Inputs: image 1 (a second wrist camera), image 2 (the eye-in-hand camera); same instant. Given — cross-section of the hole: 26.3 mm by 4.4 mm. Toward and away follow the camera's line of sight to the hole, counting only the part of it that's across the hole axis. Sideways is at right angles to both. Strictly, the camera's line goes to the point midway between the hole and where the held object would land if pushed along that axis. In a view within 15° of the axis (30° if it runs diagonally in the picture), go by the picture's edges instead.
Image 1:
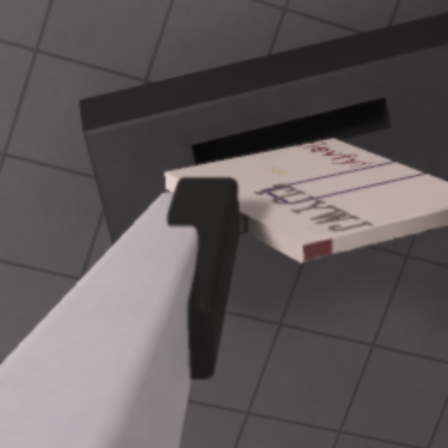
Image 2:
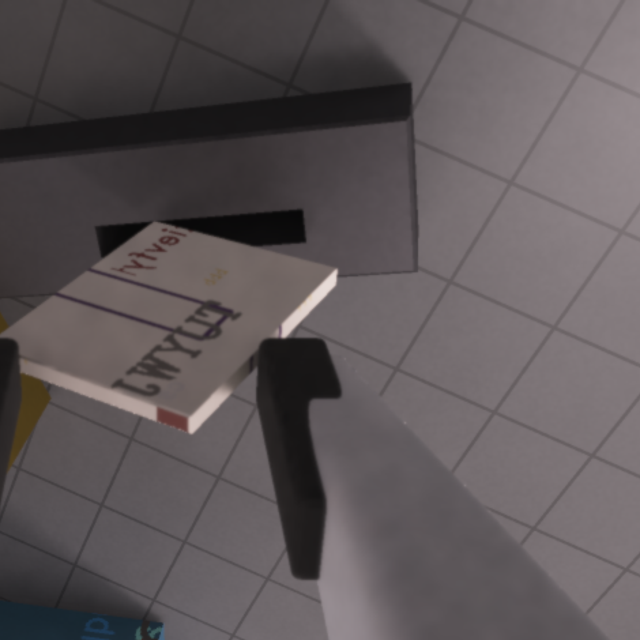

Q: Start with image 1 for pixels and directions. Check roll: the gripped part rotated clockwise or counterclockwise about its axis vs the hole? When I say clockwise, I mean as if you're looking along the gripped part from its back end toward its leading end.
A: clockwise
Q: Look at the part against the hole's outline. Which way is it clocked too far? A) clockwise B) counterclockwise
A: A
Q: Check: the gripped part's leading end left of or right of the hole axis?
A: left
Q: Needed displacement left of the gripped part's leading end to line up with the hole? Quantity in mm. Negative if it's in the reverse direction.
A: -6.1
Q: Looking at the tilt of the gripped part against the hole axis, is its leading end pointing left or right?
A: left
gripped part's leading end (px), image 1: (252, 162)
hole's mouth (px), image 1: (292, 136)
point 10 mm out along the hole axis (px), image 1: (308, 161)
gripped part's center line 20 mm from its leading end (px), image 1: (337, 201)
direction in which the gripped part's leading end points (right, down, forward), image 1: [-0.54, -0.18, 0.82]
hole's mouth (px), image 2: (198, 234)
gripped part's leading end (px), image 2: (242, 251)
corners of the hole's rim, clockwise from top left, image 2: (94, 226), (303, 208), (306, 242), (101, 257)
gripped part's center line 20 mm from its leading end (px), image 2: (150, 329)
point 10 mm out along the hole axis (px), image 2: (182, 267)
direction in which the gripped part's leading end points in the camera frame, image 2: [0.55, -0.50, 0.67]
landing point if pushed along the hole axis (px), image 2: (249, 231)
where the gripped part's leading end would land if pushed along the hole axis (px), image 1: (244, 146)
